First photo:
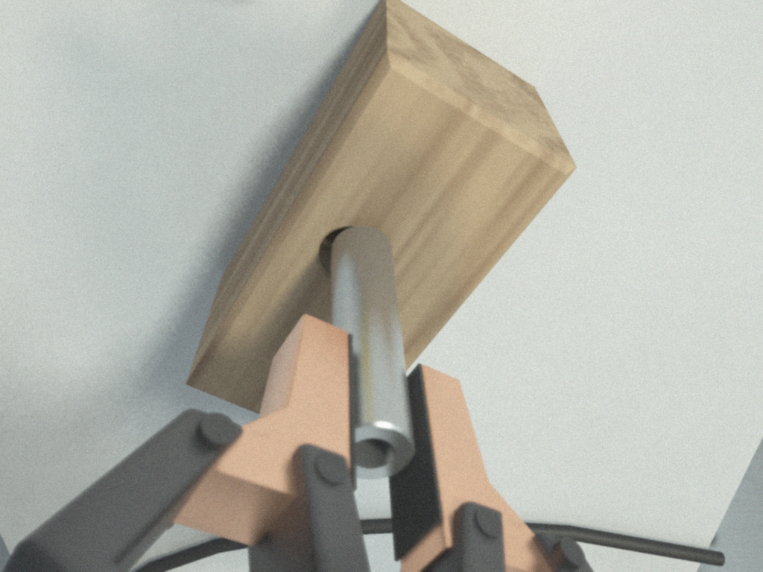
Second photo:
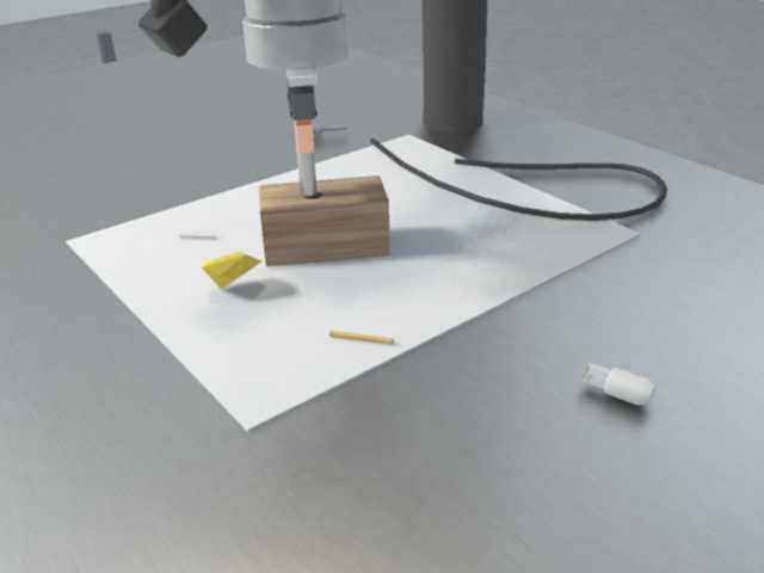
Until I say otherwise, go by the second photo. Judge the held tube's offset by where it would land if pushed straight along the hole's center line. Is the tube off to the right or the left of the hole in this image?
The left
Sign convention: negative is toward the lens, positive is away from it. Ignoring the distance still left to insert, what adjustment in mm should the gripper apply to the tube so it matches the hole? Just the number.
-0.7
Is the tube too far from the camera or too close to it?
Too far from the camera, by 0.7 mm.
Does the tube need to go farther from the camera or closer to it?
Closer to the camera, by 0.7 mm.
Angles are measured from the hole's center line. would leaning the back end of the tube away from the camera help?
no
